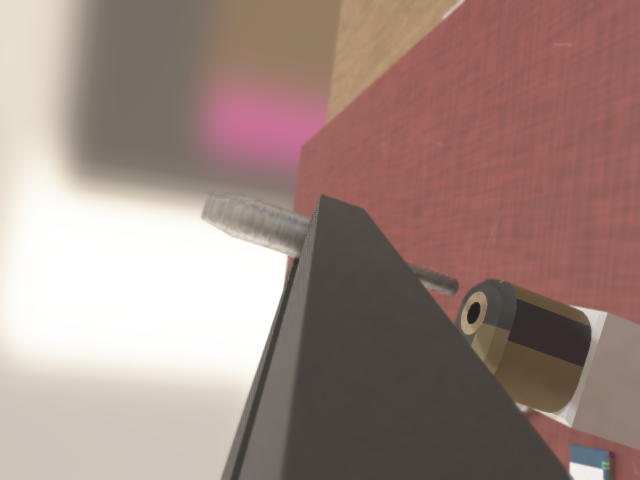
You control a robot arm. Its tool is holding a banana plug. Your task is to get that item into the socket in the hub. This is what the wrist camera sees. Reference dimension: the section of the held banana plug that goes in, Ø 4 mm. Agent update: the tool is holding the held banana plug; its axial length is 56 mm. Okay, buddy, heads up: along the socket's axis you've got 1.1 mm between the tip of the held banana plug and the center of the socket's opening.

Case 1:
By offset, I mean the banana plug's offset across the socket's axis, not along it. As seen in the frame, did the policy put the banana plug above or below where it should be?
Above
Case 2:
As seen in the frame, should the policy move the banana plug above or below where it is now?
Below
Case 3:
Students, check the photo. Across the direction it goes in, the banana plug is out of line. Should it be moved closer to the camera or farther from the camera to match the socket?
Closer
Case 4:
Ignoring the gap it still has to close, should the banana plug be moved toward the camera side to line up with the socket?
Yes
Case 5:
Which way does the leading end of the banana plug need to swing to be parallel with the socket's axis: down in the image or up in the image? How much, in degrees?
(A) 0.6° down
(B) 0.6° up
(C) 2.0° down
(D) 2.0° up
C
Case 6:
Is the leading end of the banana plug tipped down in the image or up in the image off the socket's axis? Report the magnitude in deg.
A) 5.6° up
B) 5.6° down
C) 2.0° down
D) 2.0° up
D
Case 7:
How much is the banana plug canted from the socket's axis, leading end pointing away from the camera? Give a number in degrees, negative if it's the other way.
-3.7
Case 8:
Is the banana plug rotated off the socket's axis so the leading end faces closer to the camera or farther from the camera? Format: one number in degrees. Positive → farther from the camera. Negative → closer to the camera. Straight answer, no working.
-3.7
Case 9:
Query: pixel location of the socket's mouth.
(473, 313)
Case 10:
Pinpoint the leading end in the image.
(455, 288)
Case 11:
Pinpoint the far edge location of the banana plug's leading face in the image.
(453, 287)
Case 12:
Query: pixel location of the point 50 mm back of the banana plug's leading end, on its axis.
(232, 214)
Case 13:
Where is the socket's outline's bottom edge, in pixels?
(469, 324)
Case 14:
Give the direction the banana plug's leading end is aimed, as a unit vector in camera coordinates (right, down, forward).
[0.94, 0.31, 0.17]
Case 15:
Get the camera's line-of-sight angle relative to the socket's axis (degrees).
60.7°
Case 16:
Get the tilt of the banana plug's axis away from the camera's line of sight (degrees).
66.8°
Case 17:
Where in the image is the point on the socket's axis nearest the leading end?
(468, 311)
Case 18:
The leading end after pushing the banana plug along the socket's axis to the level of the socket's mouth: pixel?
(460, 290)
